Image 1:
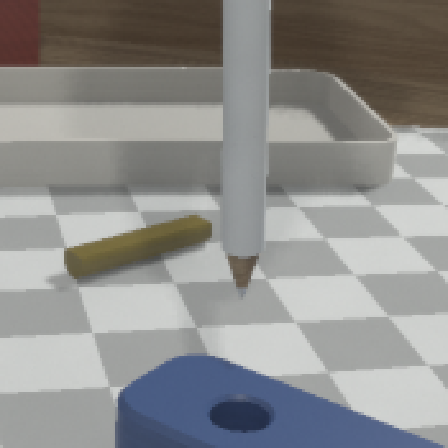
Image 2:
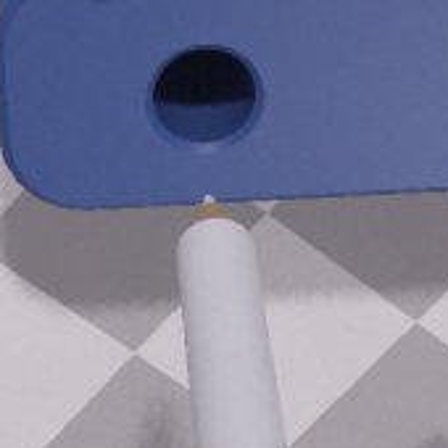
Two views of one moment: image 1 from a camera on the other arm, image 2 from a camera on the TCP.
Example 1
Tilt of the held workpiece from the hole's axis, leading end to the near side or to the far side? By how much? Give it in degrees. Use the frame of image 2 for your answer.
Near side, 3 deg

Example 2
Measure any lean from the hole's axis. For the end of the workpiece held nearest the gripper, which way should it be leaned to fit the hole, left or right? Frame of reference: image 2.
right

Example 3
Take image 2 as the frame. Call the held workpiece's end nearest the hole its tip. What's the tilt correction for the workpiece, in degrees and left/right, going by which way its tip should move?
2° left
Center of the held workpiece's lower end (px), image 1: x=241, y=297
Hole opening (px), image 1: x=240, y=412
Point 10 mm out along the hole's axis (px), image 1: x=244, y=367
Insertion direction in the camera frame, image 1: [-0.04, 0.89, 0.45]
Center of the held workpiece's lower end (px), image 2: x=208, y=198
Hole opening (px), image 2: x=205, y=99
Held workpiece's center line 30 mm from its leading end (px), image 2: x=230, y=369
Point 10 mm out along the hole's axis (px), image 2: x=213, y=136
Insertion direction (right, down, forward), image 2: [-0.04, -0.49, 0.87]
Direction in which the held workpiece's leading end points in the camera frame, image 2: [-0.02, -0.55, 0.84]
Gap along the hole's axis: 24.3 mm
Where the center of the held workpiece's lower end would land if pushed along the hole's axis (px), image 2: x=189, y=102
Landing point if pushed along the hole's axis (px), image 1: x=231, y=409

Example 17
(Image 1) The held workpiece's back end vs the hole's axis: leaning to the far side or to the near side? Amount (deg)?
Near side, 3 deg

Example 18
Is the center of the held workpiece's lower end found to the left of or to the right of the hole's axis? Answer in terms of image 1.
Left
